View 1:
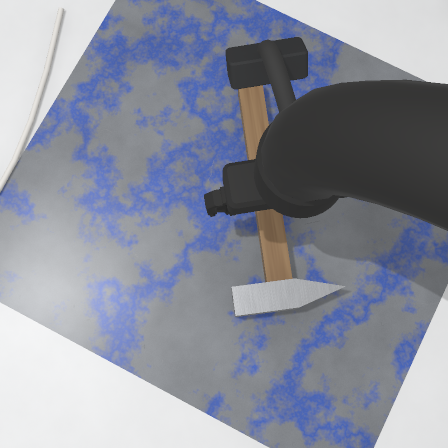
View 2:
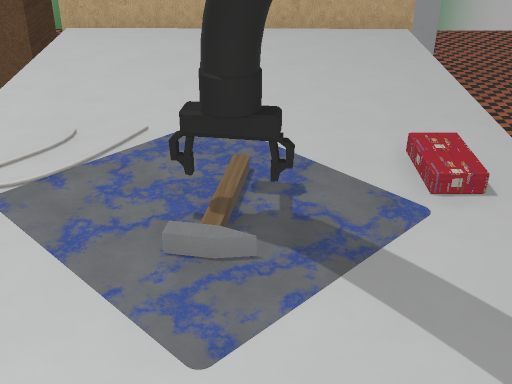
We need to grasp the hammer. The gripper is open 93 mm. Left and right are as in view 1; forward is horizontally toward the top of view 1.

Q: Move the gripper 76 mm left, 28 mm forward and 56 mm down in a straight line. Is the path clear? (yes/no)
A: no
